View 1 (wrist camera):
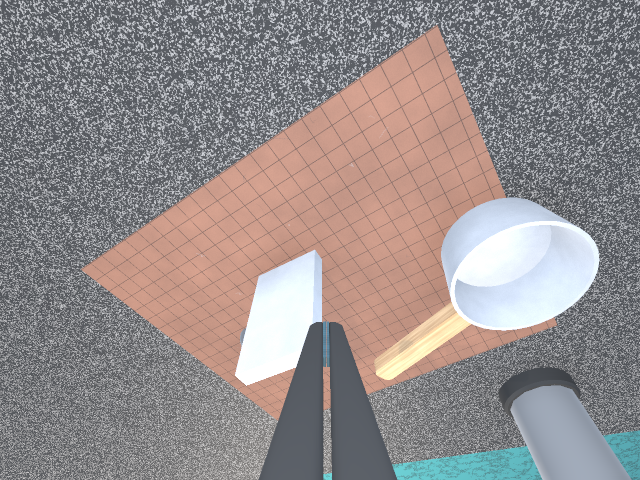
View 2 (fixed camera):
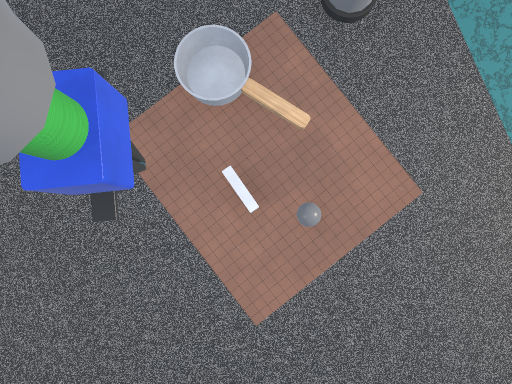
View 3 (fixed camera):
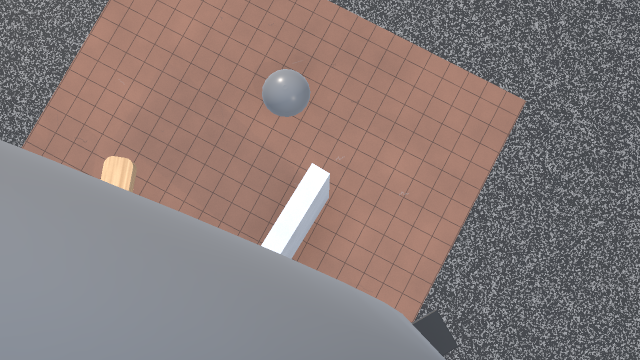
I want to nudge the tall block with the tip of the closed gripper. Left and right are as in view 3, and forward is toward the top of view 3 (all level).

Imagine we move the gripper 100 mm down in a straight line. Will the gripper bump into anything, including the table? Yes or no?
No
